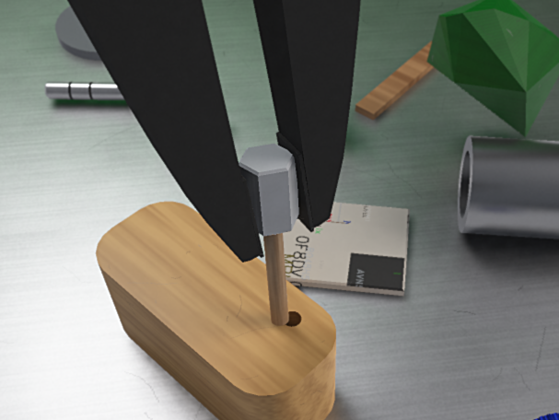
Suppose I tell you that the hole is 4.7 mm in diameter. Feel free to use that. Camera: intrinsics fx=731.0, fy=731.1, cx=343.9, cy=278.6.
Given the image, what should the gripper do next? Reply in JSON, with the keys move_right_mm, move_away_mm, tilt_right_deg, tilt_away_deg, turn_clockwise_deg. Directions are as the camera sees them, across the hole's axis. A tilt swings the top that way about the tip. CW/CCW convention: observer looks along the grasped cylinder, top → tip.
{"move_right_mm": 3.0, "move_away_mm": 0.3, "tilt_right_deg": 0, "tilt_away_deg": -10, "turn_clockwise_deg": 0}
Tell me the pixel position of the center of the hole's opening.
(292, 318)
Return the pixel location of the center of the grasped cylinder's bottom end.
(279, 319)
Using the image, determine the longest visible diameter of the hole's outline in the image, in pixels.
19
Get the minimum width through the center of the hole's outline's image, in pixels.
16
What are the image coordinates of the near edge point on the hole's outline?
(292, 326)
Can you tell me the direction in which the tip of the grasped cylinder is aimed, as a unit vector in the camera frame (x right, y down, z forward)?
[0.00, 0.74, 0.67]
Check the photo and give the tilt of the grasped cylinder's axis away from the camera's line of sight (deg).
45
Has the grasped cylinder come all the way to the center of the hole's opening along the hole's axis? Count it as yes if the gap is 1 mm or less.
yes
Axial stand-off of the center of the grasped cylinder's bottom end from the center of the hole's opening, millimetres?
1 mm
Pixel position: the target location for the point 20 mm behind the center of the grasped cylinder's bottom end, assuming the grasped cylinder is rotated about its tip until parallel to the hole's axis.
(275, 268)
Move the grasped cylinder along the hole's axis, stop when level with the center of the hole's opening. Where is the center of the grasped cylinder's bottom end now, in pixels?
(280, 320)
